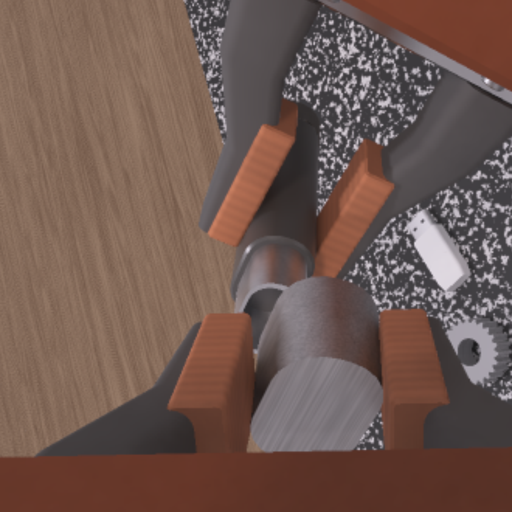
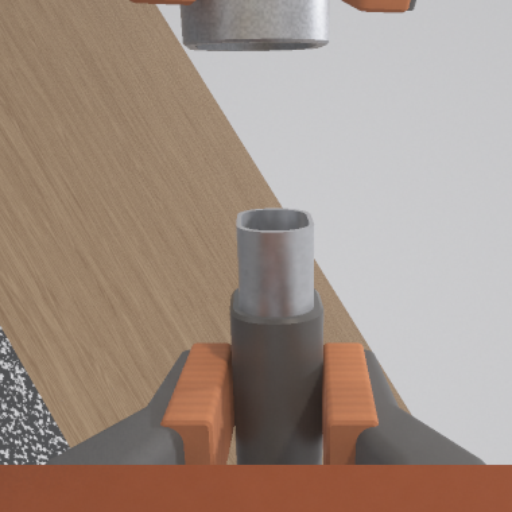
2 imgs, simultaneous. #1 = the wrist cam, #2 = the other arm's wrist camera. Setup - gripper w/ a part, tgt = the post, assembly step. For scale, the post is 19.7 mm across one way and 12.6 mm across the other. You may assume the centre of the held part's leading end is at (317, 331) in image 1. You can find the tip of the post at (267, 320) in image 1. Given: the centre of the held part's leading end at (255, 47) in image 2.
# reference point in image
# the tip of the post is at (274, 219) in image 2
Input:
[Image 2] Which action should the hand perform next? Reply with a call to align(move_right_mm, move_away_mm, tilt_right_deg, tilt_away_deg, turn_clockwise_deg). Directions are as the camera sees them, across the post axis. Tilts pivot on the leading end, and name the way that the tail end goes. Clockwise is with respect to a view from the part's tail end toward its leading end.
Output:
align(2.1, 22.0, 1, -1, 2)
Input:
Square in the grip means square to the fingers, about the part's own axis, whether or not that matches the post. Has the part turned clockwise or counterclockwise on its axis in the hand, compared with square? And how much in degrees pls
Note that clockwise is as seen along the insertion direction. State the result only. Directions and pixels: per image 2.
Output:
clockwise, 23°
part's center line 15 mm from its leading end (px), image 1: (316, 397)
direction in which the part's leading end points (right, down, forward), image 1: [0.00, -0.68, 0.74]
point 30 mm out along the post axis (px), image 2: (271, 19)
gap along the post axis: 26 mm
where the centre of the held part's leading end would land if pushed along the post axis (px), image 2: (261, 251)
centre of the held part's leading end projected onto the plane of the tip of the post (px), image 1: (319, 244)
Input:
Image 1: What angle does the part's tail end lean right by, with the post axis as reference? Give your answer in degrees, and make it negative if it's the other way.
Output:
0
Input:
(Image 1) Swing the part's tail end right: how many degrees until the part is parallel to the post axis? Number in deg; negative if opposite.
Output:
0
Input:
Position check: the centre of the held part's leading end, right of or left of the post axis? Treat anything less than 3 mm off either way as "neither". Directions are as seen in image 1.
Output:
right
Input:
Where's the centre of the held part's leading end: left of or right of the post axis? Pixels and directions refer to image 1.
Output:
right
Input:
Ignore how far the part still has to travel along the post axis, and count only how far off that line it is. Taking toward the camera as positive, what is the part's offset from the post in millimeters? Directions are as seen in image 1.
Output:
20 mm
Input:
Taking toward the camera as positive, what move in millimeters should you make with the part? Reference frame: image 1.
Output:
-20 mm
